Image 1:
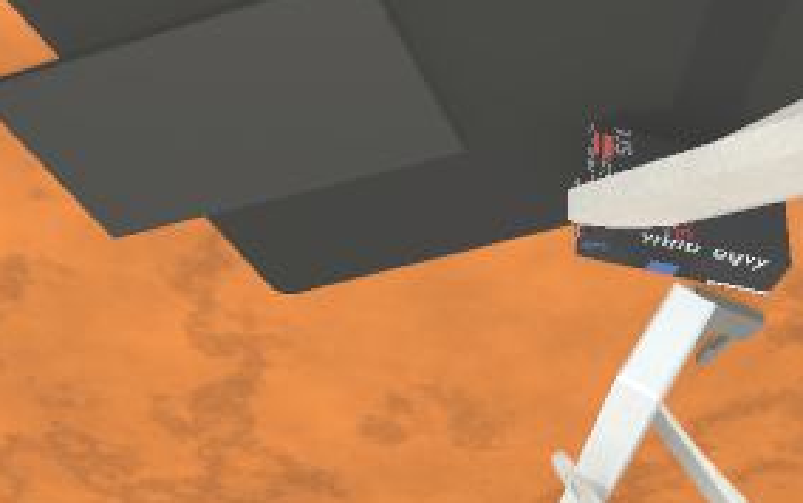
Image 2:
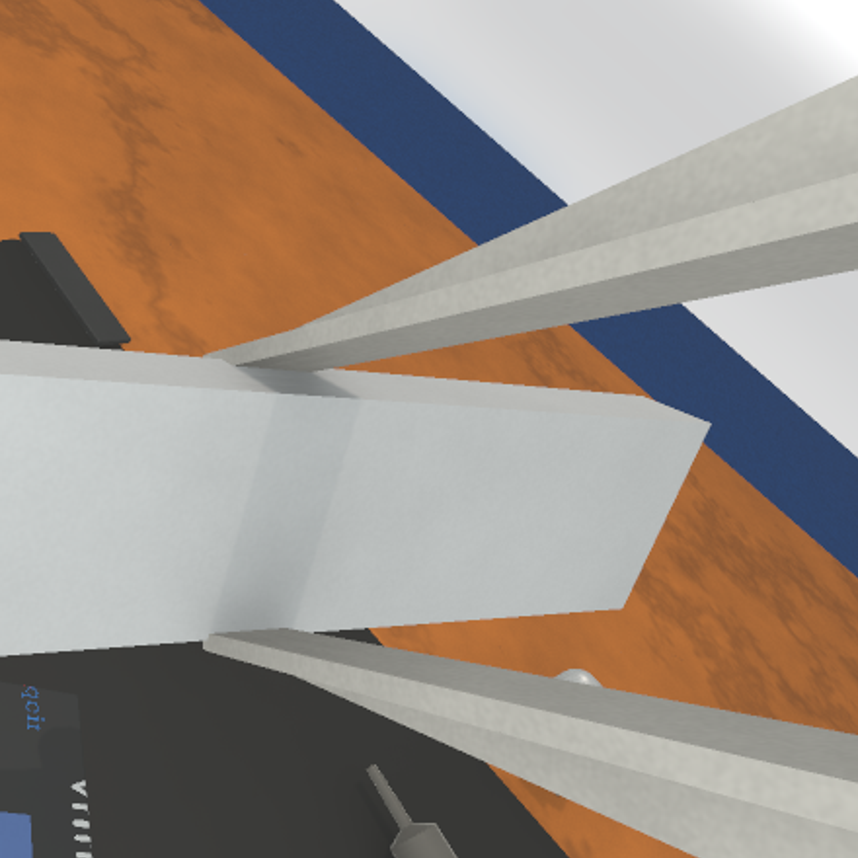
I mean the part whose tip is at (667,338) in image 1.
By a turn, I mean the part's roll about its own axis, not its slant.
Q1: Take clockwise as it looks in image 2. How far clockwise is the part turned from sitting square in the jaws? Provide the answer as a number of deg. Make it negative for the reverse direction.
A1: 26

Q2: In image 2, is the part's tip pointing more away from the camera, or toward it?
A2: away

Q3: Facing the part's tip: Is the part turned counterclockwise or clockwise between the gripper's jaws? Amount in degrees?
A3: 26 degrees counterclockwise
